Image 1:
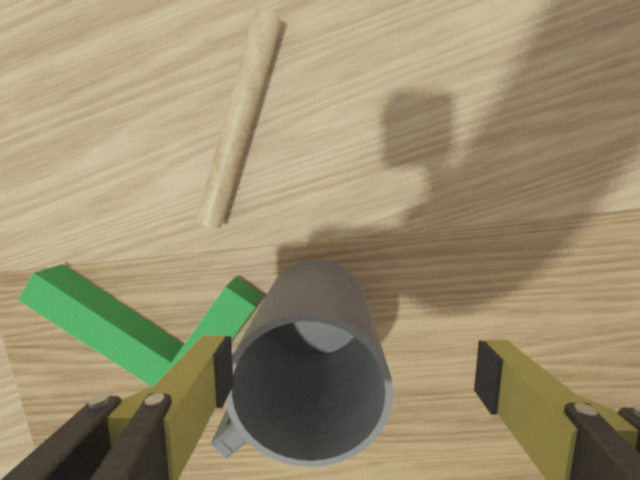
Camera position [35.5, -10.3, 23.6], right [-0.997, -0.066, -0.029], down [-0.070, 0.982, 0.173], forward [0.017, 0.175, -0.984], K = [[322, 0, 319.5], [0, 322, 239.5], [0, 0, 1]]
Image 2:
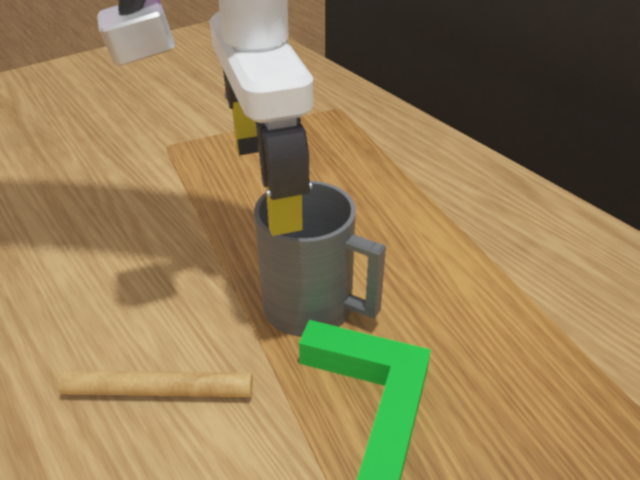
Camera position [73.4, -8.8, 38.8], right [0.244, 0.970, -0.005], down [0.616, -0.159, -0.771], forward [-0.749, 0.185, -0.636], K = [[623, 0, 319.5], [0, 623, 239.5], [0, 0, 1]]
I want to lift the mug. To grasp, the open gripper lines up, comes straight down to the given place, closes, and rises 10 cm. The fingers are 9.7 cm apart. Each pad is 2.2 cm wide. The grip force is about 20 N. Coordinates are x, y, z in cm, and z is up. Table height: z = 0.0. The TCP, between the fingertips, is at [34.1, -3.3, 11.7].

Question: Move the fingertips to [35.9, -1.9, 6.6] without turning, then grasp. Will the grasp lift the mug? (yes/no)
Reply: yes

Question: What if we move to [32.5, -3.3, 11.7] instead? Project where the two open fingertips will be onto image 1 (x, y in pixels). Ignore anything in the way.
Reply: [271, 363] and [514, 368]

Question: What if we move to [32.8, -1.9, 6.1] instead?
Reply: [282, 332] and [450, 335]

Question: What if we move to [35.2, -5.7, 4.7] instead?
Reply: [250, 260] and [411, 262]

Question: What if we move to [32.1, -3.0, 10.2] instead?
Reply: [286, 351] and [505, 355]

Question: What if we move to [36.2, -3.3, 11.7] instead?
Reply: [180, 356] and [421, 361]

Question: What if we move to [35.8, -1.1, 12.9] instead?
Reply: [176, 428] and [433, 435]

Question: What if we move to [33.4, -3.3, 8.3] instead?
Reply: [266, 325] and [459, 328]

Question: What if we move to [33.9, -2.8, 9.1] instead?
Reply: [251, 340] and [452, 344]
